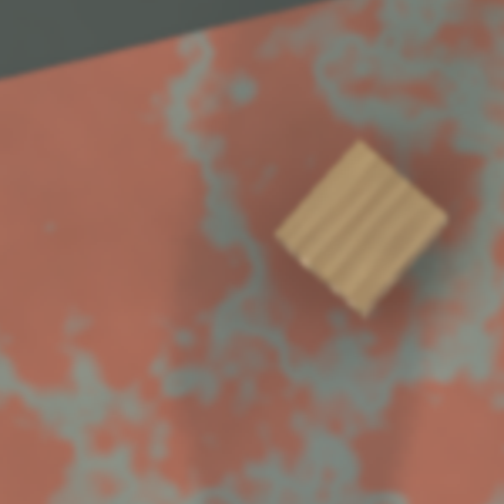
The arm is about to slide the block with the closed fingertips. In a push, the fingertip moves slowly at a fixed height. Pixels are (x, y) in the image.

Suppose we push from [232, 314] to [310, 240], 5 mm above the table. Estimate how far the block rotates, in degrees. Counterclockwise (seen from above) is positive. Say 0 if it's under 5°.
-27
